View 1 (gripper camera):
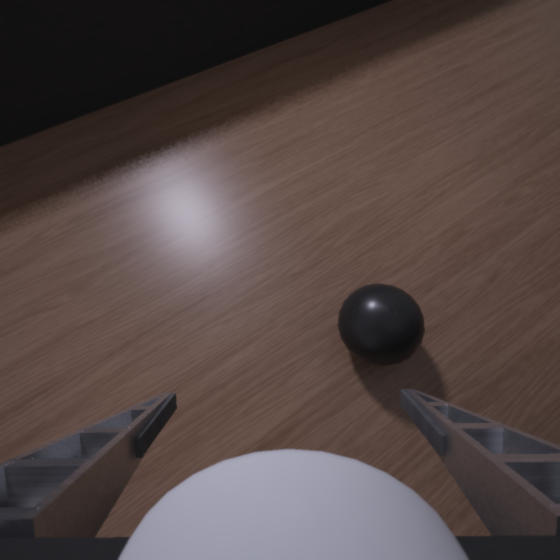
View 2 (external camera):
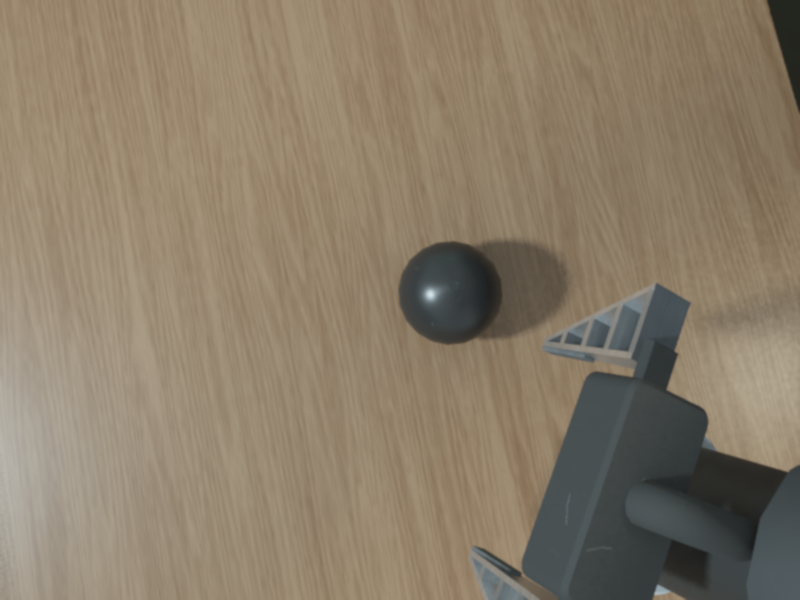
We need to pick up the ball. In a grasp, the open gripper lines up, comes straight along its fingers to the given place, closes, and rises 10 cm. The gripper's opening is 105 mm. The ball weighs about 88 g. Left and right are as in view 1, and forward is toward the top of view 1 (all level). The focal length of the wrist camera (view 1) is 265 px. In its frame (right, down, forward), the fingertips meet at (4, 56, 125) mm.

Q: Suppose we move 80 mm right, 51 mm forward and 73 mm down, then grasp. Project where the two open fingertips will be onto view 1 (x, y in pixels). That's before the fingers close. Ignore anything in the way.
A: (321, 332) and (454, 329)

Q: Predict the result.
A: It's held firmly, and lifts cleanly.
